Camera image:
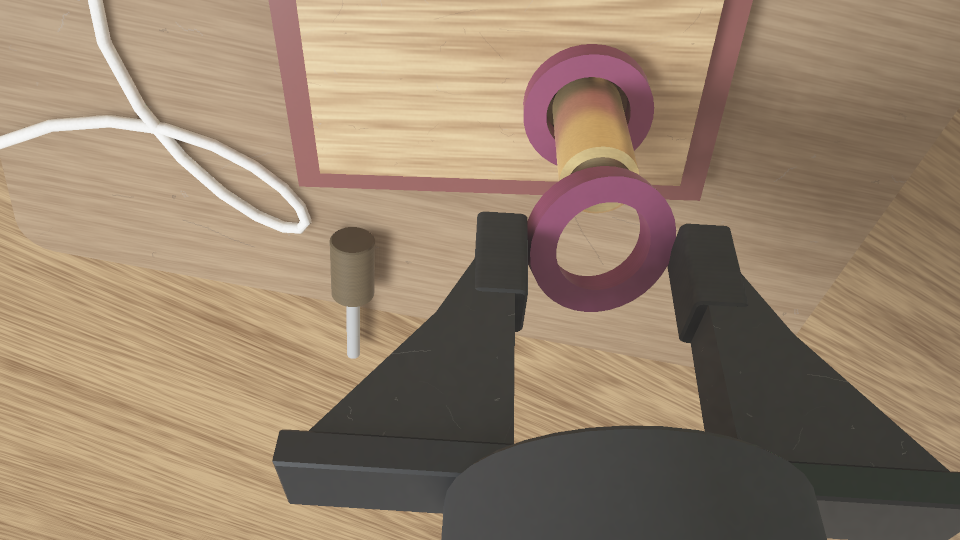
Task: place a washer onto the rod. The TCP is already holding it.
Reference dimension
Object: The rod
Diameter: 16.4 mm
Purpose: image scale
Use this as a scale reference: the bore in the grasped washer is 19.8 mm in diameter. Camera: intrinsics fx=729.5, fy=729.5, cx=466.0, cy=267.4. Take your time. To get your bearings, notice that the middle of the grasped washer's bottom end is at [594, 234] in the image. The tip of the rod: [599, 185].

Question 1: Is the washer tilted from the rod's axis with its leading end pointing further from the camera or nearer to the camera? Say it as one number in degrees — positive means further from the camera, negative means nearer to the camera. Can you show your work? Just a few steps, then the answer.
Leading end at [594, 234]
10 mm back along its center line: [610, 256]
If it were straight, that would be at [599, 265]
The difference has a component of 5.8 px nearer to the camera
At about 3.86 px/mm, that's 5.8 / 3.86 = 1.5 mm
Its rear end leans asin(1.5 / 10) = 9° that way, so its leading end points further from the camera
Answer: 9

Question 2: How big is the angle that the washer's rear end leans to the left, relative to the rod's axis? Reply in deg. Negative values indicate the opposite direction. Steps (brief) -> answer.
Leading end at [594, 234]
10 mm back along its center line: [610, 256]
If it were straight, that would be at [599, 265]
The difference has a component of 12.4 px to the right
At about 5.13 px/mm, that's 12.4 / 5.13 = 2.4 mm
Its rear end leans asin(2.4 / 10) = 14° that way, so its leading end points to the left
Answer: -14

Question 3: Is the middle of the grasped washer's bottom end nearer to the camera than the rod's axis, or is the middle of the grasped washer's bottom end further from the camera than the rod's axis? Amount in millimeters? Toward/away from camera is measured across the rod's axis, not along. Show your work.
Leading end at [594, 234], rod at [599, 185]
Gap along the axis ≈ 4.4 mm
Pushed straight on, it lands at [592, 222]
Its miss has a component of 35.3 px further from the camera
Scale that way ≈ 3.88 px/mm
Offset = 35.3 / 3.88 = 9.1 mm
Answer: 9.1 mm further

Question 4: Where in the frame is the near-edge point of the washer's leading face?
[581, 169]

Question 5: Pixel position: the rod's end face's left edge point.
[567, 190]

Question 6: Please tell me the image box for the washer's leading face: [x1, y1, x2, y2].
[523, 165, 664, 297]

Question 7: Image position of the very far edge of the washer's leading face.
[606, 293]

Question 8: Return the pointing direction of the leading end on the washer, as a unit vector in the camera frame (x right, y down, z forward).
[-0.15, -0.47, 0.87]
